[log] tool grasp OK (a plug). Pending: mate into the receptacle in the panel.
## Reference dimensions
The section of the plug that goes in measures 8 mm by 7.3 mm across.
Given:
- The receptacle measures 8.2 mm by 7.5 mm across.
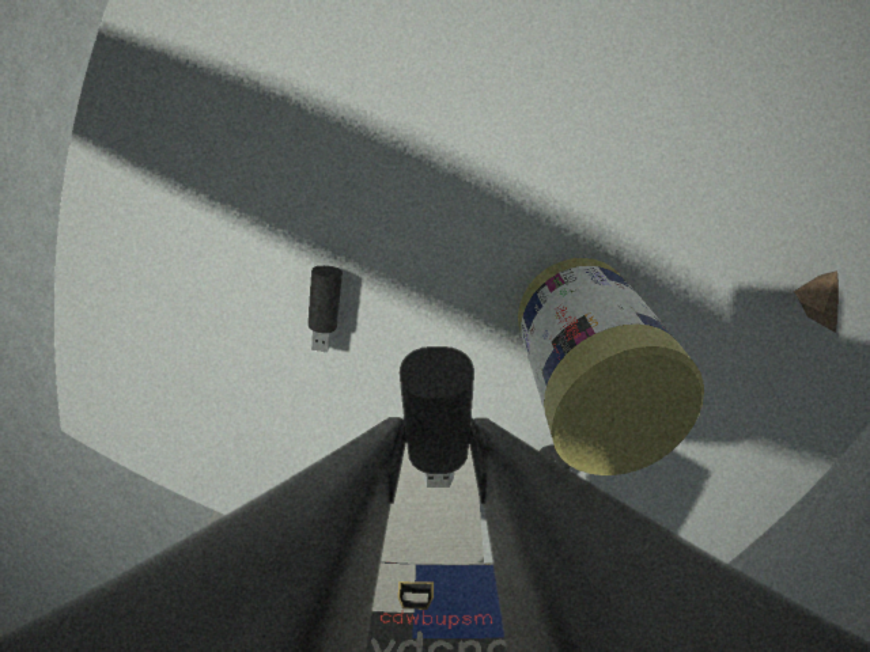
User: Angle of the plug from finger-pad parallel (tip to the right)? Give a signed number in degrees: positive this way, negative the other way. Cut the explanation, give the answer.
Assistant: 1
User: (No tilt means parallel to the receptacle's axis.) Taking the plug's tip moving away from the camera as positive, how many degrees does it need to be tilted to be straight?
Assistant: -15°
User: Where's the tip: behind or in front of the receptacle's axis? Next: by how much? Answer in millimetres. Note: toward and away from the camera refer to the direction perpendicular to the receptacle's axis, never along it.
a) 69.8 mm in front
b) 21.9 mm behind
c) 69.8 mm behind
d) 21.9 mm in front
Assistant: b
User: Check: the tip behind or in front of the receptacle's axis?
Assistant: behind
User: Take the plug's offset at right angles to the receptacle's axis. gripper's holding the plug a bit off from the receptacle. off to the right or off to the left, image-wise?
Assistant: to the right
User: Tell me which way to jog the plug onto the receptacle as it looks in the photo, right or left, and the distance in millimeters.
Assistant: Left, 5.7 millimeters
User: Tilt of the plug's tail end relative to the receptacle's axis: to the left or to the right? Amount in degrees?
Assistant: left, 2°
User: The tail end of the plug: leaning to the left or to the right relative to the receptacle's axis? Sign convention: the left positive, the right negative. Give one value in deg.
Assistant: 2
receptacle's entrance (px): (415, 595)
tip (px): (438, 475)
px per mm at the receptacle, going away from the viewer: 3.2
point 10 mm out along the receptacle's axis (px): (414, 577)
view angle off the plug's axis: 28°
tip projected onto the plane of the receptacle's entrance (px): (436, 531)
